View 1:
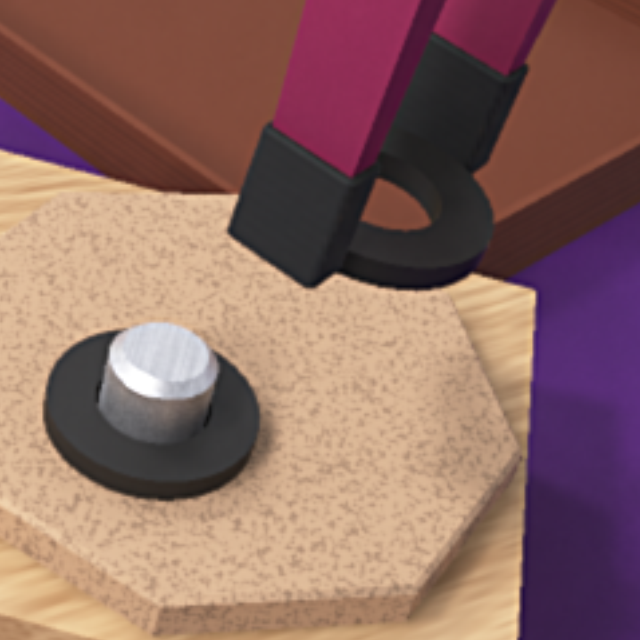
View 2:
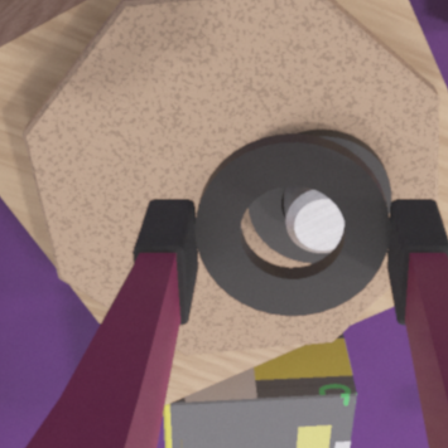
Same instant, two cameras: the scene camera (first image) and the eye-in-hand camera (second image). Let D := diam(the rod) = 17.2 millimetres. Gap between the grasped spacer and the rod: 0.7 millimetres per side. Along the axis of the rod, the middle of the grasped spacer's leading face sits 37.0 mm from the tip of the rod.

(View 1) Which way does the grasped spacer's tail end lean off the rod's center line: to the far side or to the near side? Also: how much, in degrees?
1.4° to the far side
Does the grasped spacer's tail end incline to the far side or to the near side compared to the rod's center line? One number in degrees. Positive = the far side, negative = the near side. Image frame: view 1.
1.4
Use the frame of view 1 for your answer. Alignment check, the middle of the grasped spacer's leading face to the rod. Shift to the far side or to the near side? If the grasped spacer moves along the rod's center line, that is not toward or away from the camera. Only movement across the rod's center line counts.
Far side
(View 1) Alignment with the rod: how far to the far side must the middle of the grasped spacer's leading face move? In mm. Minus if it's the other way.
1.3
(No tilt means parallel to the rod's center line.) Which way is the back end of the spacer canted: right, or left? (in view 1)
It's canted right.
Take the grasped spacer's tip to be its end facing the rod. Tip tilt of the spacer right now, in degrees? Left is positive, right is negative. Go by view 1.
+4.4°
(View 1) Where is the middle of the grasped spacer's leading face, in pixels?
(370, 212)
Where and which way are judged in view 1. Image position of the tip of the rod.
(166, 351)
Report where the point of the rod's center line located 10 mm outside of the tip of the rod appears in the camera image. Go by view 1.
(177, 303)
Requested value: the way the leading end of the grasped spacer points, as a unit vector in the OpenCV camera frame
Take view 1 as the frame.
[-0.28, 0.79, 0.54]
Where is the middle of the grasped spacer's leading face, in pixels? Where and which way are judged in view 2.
(292, 222)
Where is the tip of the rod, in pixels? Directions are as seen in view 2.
(324, 225)
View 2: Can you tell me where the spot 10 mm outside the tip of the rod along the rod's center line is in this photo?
(327, 247)
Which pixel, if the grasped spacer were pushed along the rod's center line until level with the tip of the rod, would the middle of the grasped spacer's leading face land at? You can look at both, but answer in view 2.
(283, 137)
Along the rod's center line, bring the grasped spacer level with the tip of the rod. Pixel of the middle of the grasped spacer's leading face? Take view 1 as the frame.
(313, 398)
